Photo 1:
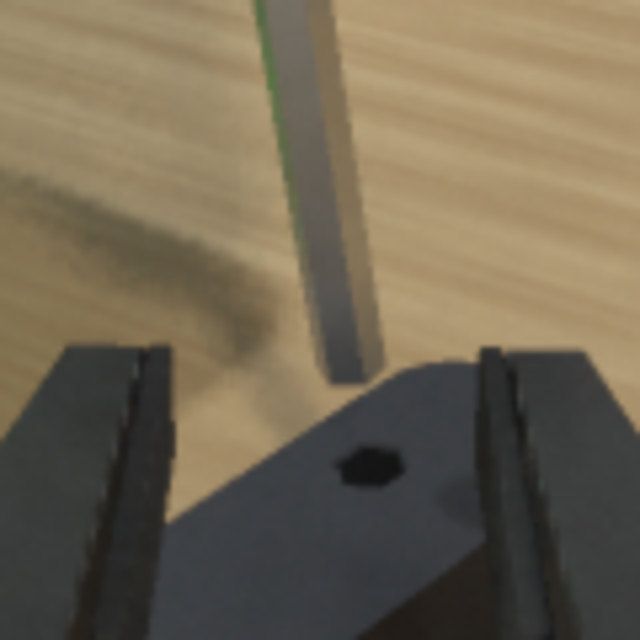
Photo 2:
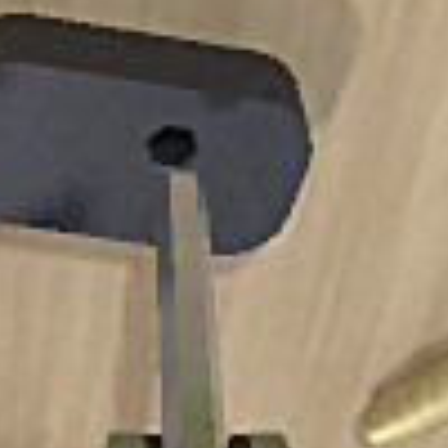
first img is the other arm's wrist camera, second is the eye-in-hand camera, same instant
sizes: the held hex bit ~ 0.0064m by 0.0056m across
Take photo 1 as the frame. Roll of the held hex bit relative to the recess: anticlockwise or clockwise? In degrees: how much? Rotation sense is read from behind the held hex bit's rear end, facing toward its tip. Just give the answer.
Anticlockwise, 9°

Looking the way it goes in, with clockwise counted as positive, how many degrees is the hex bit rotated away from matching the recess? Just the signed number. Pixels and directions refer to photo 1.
-9

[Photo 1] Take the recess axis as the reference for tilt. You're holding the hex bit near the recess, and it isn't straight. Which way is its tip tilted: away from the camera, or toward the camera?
away

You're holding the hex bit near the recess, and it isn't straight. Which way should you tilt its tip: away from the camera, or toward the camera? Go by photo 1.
toward

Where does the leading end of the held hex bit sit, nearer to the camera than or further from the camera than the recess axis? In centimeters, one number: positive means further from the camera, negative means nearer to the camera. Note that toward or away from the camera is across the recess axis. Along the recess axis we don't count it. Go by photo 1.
+0.1
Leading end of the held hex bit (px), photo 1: (352, 370)
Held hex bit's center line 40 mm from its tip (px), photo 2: (192, 412)

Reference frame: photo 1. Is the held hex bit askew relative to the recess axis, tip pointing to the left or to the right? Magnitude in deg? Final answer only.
Right, 1°
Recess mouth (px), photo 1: (371, 464)
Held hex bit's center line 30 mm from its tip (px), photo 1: (305, 80)
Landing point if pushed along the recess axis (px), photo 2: (173, 143)
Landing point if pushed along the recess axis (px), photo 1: (364, 461)
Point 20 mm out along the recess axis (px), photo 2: (183, 240)
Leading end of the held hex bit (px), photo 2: (179, 189)
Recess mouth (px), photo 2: (172, 148)
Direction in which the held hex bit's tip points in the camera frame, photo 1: [0.13, 0.80, 0.59]

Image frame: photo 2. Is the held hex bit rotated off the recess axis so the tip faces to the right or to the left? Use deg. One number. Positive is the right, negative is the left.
+2

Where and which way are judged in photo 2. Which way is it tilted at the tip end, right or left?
right

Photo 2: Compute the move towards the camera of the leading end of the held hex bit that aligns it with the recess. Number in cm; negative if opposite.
-0.1

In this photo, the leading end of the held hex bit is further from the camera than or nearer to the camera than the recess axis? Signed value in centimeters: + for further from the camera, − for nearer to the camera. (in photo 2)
-0.1
